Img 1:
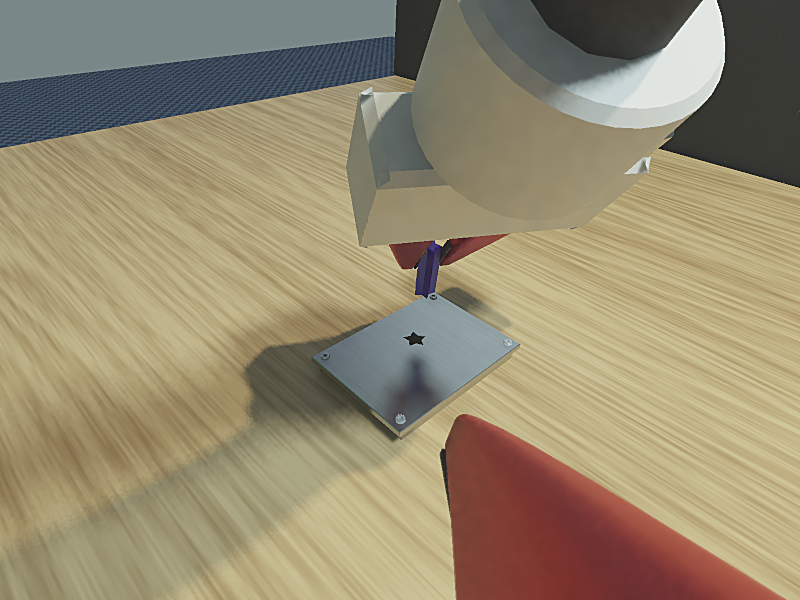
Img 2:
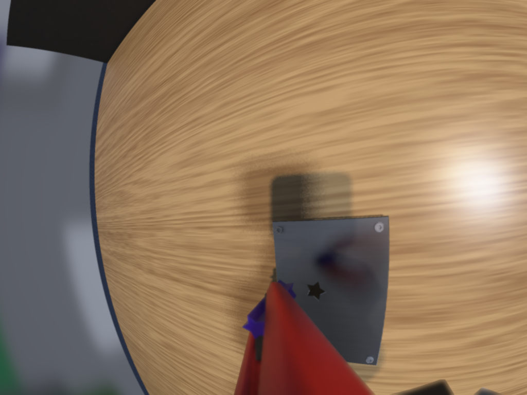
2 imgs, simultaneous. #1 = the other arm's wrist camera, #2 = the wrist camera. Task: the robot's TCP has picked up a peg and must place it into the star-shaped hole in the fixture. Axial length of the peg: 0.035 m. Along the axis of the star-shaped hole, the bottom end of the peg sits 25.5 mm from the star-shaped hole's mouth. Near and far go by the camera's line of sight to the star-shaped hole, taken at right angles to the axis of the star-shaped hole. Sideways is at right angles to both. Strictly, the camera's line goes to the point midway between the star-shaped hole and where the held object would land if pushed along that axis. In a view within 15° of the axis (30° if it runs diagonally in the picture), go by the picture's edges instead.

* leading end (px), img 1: (423,291)
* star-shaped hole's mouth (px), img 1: (415,339)
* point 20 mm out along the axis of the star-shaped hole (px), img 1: (417,312)
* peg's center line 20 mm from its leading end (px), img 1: (427,265)
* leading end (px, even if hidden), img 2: (285,289)
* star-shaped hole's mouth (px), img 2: (315,291)
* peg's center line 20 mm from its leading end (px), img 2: (270,309)
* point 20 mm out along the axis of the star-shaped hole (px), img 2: (302,305)
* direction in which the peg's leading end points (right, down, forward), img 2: [0.43, -0.12, 0.90]
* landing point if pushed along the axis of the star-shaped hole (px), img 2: (305,273)
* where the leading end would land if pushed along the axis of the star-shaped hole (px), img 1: (420,326)
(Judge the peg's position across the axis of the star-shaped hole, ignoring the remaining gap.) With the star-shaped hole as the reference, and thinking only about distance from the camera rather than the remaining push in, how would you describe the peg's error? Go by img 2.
Closer to the camera than the target
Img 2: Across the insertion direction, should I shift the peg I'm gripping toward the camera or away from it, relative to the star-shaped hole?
I should shift it away from the camera.
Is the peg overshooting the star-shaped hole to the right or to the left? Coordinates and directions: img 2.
left
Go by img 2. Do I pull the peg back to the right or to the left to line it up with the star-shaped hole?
right
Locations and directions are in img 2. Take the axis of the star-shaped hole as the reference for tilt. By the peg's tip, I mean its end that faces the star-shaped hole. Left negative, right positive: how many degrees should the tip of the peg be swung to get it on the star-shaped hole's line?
9°
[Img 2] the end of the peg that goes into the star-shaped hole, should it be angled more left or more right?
right
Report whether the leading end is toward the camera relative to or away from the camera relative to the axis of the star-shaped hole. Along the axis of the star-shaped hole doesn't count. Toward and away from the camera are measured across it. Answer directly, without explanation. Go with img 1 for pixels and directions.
away
